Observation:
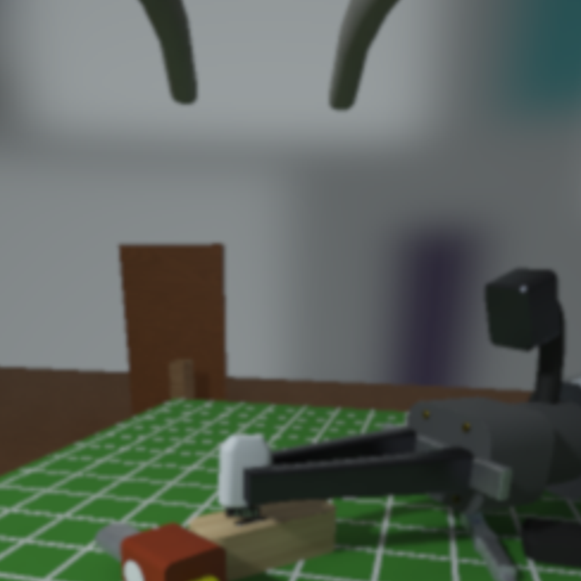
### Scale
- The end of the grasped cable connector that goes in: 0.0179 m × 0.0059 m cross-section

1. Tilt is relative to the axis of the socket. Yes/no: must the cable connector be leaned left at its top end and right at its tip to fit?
yes
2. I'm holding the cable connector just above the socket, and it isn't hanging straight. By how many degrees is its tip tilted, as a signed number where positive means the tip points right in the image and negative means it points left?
-4°
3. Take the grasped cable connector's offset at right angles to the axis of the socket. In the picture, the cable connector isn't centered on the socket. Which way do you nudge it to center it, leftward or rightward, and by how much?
Rightward, 4.0 mm
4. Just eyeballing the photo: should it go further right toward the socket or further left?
It should go further right.
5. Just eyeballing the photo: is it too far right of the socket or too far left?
It's too far left.
